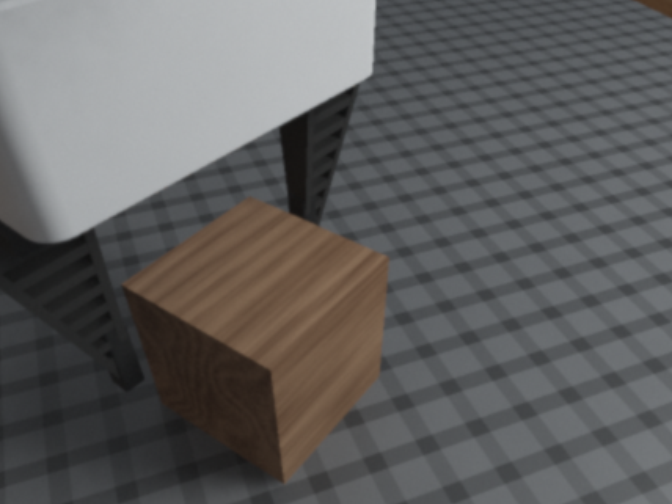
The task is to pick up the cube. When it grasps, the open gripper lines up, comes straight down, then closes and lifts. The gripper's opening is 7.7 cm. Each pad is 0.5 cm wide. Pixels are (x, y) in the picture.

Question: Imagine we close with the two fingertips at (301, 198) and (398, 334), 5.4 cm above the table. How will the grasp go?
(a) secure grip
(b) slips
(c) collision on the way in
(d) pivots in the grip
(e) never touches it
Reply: b
